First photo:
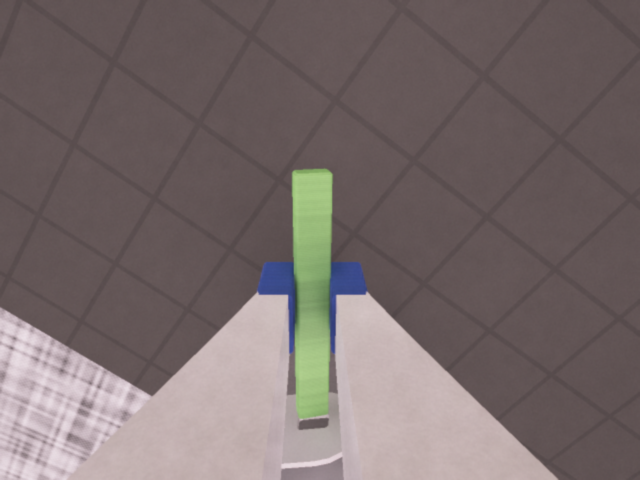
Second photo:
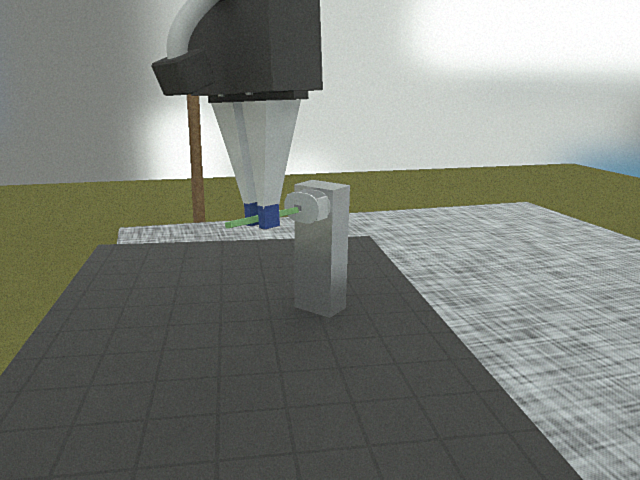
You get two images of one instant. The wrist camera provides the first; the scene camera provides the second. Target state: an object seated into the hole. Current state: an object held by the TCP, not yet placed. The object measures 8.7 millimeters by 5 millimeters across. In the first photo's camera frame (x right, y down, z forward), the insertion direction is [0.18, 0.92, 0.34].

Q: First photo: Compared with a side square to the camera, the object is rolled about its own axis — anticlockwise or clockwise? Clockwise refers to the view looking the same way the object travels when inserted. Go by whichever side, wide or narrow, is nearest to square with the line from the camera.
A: anticlockwise
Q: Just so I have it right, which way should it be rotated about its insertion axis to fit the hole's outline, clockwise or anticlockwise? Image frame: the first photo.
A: Clockwise
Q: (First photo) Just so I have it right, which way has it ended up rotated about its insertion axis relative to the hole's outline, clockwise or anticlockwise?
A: Anticlockwise
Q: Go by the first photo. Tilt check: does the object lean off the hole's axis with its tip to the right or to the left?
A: left
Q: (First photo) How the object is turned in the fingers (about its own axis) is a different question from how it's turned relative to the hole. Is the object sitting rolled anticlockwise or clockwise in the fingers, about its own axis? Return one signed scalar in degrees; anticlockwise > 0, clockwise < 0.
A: 13
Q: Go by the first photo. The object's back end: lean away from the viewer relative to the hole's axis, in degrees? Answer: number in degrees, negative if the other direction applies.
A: -2
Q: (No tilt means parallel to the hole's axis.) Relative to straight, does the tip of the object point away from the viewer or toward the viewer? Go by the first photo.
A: away
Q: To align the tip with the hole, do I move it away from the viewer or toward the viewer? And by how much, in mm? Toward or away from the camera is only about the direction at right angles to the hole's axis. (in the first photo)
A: toward, 1.4 mm
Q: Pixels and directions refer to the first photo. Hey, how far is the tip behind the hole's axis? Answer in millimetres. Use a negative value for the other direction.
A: 1.4
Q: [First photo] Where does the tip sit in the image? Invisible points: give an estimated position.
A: (312, 411)
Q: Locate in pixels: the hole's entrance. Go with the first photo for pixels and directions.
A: (313, 421)
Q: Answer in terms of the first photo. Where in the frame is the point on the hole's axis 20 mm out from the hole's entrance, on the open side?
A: (299, 363)
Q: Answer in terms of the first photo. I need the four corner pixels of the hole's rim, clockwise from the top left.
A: (298, 415), (329, 413), (328, 427), (296, 430)
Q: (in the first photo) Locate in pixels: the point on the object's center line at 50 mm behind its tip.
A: (312, 250)
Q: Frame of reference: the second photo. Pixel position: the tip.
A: (295, 210)
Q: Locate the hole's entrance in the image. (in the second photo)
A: (297, 208)
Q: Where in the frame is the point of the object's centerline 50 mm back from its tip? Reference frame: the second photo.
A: (248, 220)
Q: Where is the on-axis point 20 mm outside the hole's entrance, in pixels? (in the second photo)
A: (282, 212)
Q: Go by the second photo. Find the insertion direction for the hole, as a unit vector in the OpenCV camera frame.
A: [0.56, -0.24, 0.79]
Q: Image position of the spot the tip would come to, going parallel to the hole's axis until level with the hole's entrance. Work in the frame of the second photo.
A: (296, 209)
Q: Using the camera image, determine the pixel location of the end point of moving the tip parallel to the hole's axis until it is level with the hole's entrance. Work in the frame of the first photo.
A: (313, 417)
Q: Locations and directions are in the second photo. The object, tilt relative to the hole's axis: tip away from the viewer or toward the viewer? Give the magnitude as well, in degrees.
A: toward, 10°
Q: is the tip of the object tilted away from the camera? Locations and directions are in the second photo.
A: no
